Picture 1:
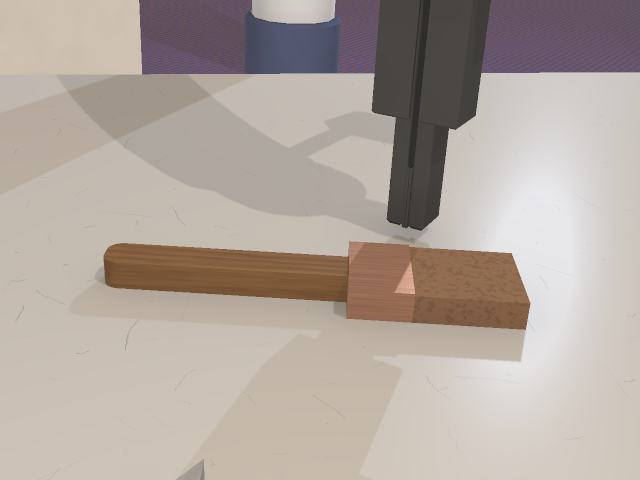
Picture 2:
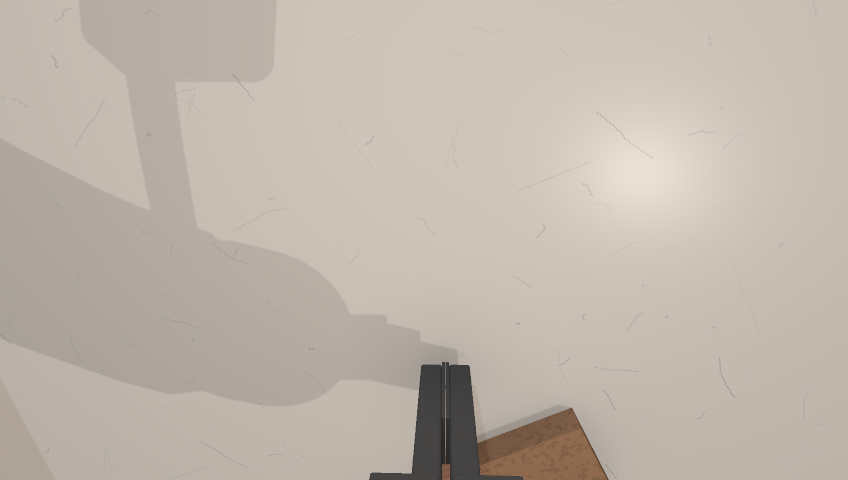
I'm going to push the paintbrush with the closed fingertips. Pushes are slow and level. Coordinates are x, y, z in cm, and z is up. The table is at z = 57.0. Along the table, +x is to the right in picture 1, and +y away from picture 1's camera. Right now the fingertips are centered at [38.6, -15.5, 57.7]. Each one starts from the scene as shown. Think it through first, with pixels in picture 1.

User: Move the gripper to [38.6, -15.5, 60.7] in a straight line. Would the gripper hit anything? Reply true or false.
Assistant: Path of the gripper's tip: [412, 220] to [418, 162]
Height above the table: 0.7 cm to 3.7 cm
Nothing is in the way.
Answer: false

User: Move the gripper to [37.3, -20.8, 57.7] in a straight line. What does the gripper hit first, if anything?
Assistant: Path of the gripper's tip: [412, 220] to [393, 270]
Height above the table: 0.7 cm to 0.7 cm
After 2.8 cm, a finger hits the paintbrush at [413, 253].
Answer: The paintbrush

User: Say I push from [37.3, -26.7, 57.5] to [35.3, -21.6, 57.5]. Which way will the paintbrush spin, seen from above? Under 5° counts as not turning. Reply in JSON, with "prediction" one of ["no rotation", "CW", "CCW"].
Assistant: Center of mass: [350, 278]
Path: [406, 349] to [346, 281]
Looking along the push, its line passes 0.2 cm left of the center of mass.
That leaves almost no lever to turn it.
Answer: {"prediction": "no rotation"}

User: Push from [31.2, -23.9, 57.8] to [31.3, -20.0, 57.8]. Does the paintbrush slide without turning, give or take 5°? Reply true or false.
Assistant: Center of mass: [350, 278]
Path: [243, 299] to [254, 254]
Looking along the push, its line passes 4.2 cm left of the center of mass.
Pushing on the left turns it clockwise.
Answer: false

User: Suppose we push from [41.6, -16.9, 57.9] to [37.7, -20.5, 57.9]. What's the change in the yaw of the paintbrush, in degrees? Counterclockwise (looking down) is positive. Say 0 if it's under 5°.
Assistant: Center of mass: [350, 278]
Path: [479, 233] to [404, 265]
Looking along the push, its line passes 0.8 cm left of the center of mass.
Pushing on the left turns it clockwise.
Answer: -14
